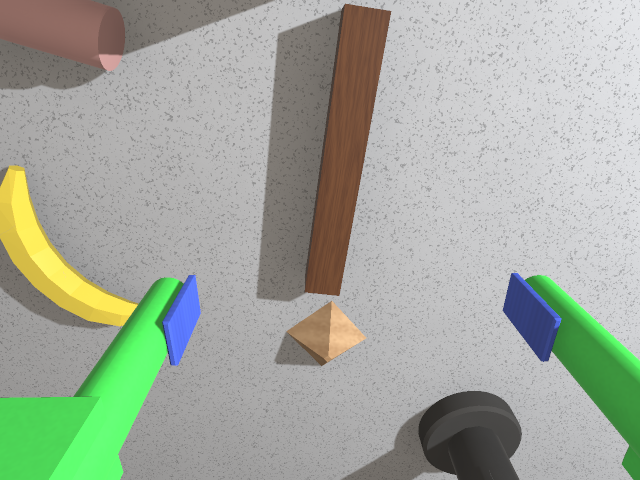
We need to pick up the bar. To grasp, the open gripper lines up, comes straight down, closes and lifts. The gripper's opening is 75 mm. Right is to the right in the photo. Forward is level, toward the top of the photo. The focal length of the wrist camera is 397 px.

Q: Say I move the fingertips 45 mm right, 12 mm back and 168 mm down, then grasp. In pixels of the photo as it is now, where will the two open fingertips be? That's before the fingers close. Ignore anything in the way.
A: [338, 168] and [454, 168]

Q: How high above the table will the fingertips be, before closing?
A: 17 mm

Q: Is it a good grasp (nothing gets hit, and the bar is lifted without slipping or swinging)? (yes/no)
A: no
